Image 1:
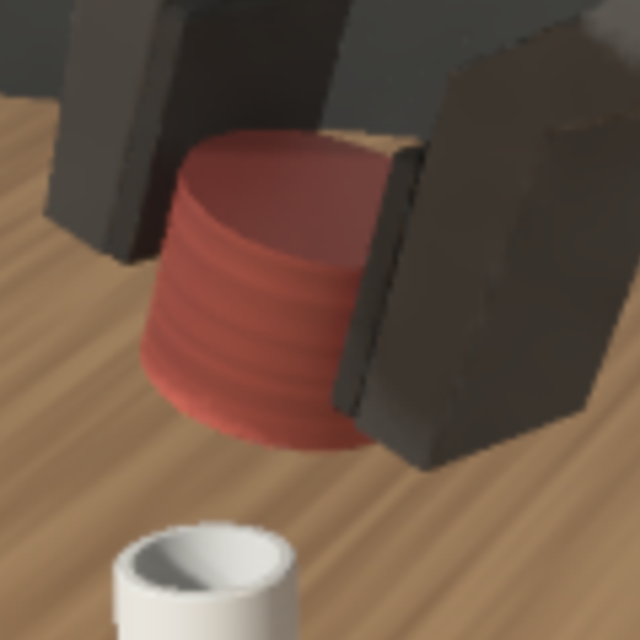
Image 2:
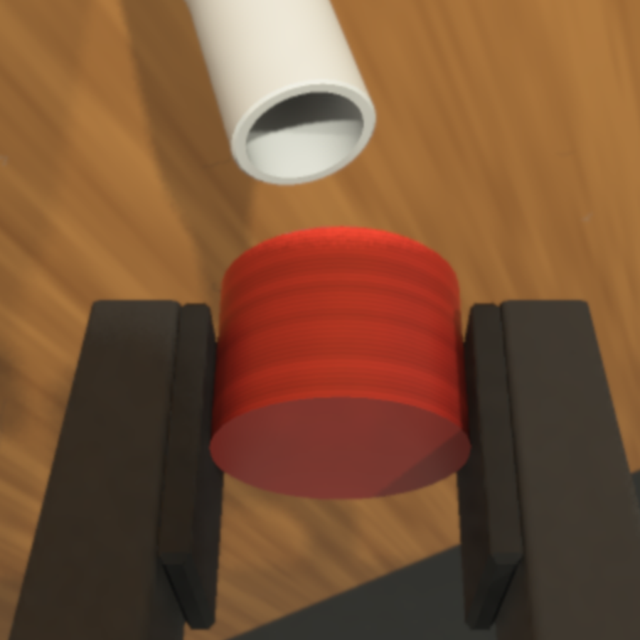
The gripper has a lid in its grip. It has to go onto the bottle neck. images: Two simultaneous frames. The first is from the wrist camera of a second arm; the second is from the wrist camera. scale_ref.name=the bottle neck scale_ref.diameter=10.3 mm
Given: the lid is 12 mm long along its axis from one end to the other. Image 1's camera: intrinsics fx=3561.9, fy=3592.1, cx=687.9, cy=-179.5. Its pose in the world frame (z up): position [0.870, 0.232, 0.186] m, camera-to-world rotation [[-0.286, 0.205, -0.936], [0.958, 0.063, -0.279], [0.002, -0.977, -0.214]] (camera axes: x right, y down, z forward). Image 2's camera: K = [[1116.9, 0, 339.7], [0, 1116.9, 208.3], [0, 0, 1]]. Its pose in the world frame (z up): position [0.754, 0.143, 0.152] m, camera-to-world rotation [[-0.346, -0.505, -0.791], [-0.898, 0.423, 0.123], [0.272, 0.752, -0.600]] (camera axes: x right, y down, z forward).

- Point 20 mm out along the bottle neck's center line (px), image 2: (392, 381)
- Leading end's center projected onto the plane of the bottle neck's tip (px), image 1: (280, 525)
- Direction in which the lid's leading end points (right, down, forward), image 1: [-0.26, 0.91, 0.32]
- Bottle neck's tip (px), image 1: (206, 559)
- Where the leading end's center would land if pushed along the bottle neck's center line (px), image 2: (306, 192)

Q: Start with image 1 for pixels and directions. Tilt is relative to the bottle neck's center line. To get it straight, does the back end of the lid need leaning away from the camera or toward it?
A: Away from the camera

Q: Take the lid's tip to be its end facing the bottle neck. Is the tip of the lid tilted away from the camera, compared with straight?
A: Yes
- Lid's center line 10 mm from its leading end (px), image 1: (315, 225)
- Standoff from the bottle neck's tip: 9.0 mm
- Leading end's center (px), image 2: (340, 289)

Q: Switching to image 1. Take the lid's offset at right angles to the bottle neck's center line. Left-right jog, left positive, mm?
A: 4.3 mm

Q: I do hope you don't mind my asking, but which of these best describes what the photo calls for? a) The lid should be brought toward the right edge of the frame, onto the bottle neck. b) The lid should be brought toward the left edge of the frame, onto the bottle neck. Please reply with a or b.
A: b
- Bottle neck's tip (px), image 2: (305, 136)

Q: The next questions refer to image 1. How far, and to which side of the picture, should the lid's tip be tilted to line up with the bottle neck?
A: 14° to the right

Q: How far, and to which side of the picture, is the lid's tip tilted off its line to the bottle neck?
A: 14° to the left
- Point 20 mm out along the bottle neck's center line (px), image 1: (196, 221)
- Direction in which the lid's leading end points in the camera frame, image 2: [0.00, -0.82, 0.57]
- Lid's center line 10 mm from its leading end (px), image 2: (340, 426)
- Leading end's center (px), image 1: (277, 378)

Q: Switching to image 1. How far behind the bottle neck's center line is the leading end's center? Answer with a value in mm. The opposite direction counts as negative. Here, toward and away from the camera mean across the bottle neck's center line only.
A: 4.2
